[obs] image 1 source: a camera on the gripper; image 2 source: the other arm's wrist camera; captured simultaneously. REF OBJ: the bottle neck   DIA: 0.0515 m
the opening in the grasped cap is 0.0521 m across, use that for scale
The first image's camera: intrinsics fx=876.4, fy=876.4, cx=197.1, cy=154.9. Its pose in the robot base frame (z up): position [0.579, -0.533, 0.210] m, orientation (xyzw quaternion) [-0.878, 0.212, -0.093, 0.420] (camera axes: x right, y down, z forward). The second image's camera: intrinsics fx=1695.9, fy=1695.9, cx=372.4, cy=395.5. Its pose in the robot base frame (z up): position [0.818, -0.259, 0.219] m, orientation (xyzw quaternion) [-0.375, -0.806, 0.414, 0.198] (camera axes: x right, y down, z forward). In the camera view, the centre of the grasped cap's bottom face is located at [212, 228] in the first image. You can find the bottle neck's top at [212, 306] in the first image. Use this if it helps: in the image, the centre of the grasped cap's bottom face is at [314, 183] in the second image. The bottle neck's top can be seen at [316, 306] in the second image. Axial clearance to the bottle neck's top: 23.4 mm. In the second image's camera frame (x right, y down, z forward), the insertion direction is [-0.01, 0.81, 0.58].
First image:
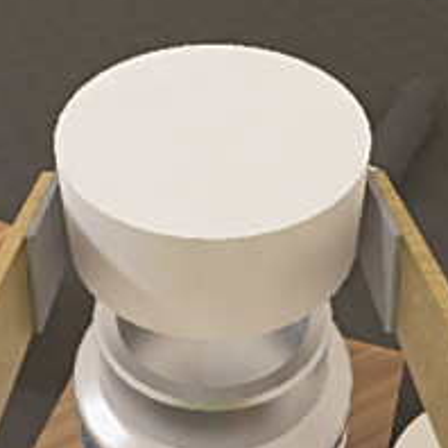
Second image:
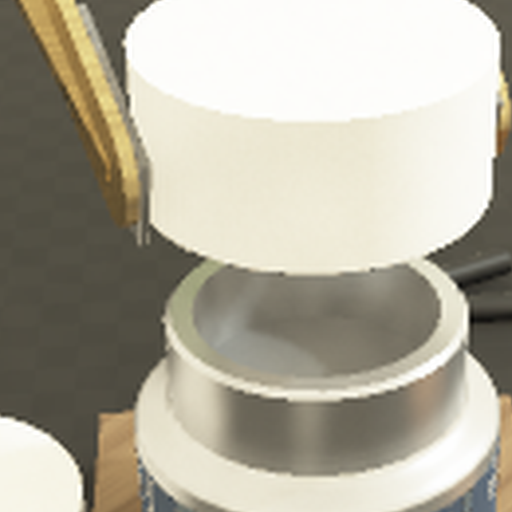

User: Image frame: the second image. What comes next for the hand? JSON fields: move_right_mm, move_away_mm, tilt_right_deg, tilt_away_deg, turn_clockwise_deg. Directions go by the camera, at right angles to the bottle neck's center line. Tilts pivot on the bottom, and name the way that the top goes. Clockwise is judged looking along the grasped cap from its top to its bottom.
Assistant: {"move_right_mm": 0.2, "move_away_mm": 0.0, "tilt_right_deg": 0, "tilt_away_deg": 0, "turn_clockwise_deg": 0}
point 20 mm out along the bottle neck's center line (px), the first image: [212, 240]
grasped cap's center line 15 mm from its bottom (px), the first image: [212, 170]
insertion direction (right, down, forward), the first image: [0.01, 0.78, 0.63]
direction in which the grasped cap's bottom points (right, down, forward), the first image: [0.02, 0.78, 0.63]
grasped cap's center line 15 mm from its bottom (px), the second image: [313, 98]
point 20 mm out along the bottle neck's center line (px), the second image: [315, 202]
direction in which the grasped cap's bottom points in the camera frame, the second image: [-0.01, 0.82, 0.58]
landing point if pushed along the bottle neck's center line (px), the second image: [315, 306]
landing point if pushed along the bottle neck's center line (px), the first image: [213, 306]
